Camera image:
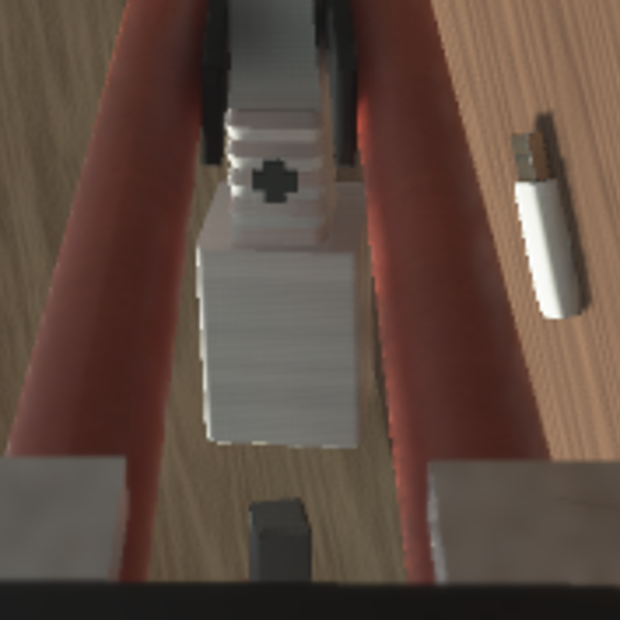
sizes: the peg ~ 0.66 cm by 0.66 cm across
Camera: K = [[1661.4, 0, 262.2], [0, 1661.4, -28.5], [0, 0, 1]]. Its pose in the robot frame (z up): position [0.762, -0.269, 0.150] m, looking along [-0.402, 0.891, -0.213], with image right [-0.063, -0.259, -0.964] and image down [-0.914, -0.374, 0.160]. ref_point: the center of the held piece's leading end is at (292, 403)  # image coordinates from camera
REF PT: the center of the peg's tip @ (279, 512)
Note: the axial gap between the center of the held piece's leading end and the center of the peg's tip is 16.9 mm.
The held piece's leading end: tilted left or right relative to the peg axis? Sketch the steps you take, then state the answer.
Leading end at (292, 403)
30 mm back along its center line: (283, 156)
If it were straight, that would be at (294, 156)
The difference has a component of 11.0 px left
At about 9.44 px/mm, that's 11.0 / 9.44 = 1.2 mm
Its rear end leans asin(1.2 / 30) = 2° that way, so its leading end points right
So: Right
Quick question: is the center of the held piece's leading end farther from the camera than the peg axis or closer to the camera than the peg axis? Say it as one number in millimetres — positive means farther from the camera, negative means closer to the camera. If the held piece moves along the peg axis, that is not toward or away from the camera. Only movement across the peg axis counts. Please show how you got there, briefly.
Leading end at (292, 403), peg at (279, 512)
Gap along the axis ≈ 16.9 mm
Pushed straight on, it lands at (291, 531)
Its miss has a component of 18.4 px closer to the camera
Scale that way ≈ 5.4 px/mm
Offset = 18.4 / 5.4 = 3.4 mm
So: -3.4
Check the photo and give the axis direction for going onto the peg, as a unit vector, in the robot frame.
[-0.99, -0.08, 0.09]
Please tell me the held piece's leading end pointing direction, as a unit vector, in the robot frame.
[-0.99, -0.09, 0.05]
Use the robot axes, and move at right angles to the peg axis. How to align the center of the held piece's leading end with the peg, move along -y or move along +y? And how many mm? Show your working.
Move right ≈ -1.4 mm, along [-0.06, -0.28, -0.96]
Move farther from the camera ≈ 3.4 mm, along [-0.10, 0.96, -0.27]
y: -1.4 × -0.28 + 3.4 × 0.96 = 3.7 mm
So: 3.7 mm +y
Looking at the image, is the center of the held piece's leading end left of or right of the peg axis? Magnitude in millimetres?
1.4 mm right
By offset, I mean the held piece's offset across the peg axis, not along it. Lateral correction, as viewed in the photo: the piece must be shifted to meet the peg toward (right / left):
Left
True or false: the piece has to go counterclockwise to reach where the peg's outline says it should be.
True.
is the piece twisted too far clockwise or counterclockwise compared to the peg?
clockwise
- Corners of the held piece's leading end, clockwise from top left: (229, 359), (374, 365), (361, 451), (204, 443)
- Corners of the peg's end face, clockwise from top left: (253, 501), (298, 496), (306, 524), (260, 529)
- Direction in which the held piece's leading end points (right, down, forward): [0.04, 0.95, 0.31]
